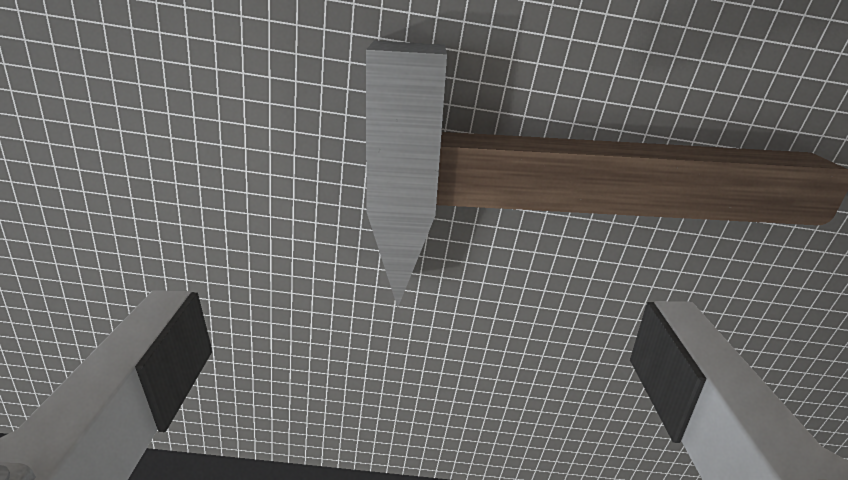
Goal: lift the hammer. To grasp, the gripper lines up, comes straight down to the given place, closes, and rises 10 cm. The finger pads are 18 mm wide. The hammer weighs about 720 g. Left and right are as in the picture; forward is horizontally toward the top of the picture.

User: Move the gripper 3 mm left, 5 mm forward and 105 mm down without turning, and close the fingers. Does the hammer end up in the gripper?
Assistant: Yes

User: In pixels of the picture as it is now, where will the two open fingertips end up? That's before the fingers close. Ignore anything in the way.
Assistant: (298, 155) and (537, 160)

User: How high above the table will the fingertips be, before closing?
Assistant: 25 mm
